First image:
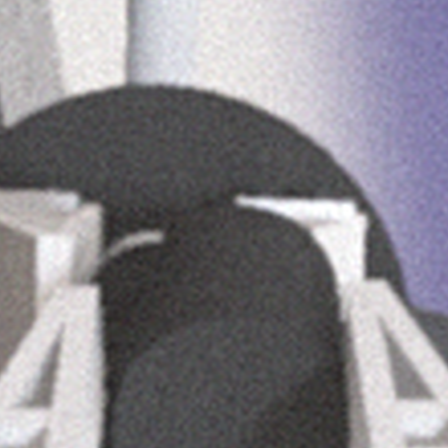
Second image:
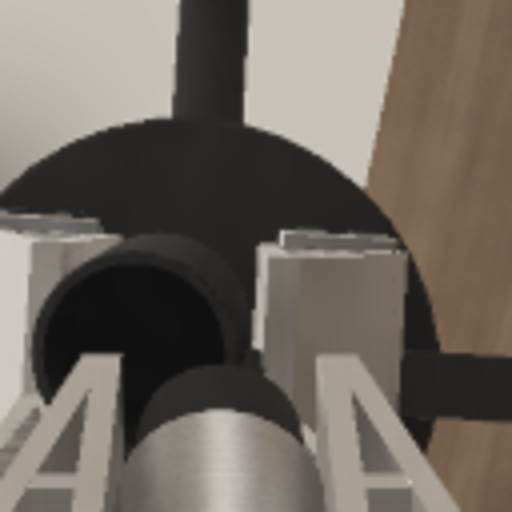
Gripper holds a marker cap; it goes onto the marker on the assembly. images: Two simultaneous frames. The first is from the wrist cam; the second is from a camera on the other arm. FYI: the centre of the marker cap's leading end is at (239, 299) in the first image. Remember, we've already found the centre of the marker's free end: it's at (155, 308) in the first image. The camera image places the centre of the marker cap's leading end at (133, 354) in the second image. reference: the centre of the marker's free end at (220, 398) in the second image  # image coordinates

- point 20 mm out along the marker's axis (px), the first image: (155, 301)
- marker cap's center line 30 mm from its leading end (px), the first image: (232, 414)
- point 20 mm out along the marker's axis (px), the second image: (220, 304)
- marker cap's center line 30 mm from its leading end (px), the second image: (157, 325)
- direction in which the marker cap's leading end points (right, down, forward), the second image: [-0.04, 0.11, -0.99]
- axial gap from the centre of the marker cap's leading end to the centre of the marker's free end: 7.4 mm
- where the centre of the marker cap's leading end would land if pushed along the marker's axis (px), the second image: (131, 390)
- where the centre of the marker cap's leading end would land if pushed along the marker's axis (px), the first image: (236, 302)

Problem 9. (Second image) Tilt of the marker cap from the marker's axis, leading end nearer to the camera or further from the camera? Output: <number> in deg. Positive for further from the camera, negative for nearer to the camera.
-20

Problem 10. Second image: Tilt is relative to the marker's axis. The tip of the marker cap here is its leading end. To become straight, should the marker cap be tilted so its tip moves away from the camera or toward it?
It should be tilted so its tip moves away from the camera.

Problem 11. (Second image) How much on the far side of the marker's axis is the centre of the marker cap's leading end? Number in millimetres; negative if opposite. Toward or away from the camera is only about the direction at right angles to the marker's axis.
-0.5

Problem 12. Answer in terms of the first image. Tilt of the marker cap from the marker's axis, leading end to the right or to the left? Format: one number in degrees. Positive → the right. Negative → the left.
3

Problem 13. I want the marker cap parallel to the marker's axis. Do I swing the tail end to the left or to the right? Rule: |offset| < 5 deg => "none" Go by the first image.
none
